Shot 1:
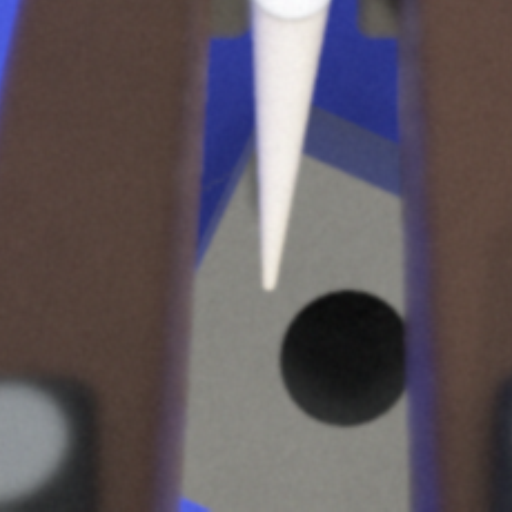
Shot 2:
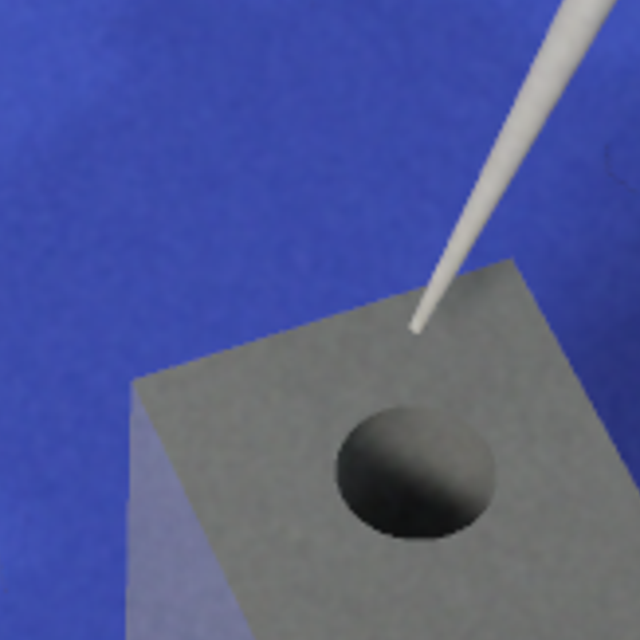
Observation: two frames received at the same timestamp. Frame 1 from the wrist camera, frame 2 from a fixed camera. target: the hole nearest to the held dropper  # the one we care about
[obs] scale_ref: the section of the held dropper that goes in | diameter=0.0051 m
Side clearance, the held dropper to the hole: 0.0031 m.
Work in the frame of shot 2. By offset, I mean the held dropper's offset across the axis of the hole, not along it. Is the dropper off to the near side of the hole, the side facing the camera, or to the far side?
far

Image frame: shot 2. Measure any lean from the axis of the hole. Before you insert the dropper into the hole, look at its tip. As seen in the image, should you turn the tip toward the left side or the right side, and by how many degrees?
The right side, 18 degrees

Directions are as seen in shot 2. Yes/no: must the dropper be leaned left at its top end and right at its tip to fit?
yes

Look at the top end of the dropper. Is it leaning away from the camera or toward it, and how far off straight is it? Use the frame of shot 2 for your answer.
Away from the camera, 23 degrees

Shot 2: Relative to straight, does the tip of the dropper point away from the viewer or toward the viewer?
toward
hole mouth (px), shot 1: (347, 358)
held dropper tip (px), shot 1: (269, 283)
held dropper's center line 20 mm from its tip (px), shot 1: (276, 186)
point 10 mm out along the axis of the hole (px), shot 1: (349, 379)
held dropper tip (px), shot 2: (415, 328)
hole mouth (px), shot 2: (416, 472)
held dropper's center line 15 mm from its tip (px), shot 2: (509, 152)
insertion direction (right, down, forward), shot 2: [0.01, 0.45, 0.89]
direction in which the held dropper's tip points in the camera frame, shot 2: [-0.35, 0.68, 0.65]
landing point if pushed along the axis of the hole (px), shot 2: (411, 361)
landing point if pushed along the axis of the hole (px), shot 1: (269, 277)

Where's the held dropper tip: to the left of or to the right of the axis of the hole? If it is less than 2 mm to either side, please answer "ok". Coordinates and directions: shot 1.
left
